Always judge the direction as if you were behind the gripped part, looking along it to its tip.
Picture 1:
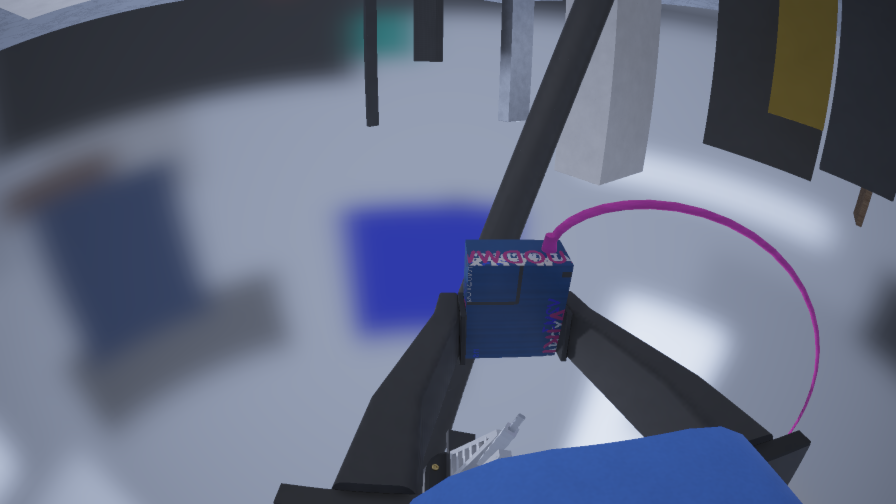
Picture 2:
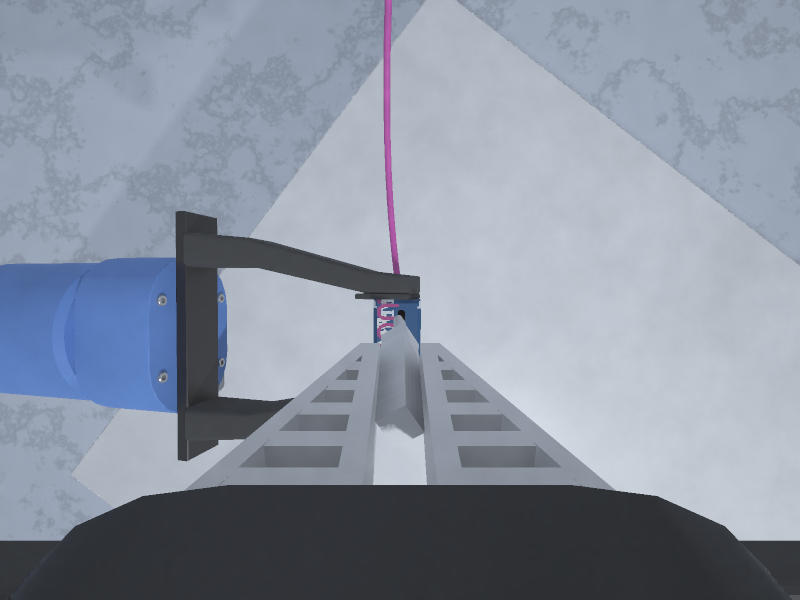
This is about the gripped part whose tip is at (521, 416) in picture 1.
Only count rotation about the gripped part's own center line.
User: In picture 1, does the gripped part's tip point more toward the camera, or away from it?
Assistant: Toward

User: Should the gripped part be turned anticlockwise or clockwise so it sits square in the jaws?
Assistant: Clockwise

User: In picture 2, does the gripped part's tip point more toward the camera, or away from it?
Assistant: Away

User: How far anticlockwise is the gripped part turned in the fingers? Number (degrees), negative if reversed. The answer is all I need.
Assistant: 31.2
